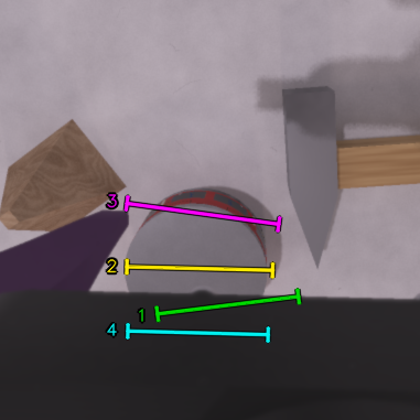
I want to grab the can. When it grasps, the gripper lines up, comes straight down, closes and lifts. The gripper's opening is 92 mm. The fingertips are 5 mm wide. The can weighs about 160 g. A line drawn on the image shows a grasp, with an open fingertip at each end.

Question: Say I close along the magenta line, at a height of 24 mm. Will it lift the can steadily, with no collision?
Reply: No
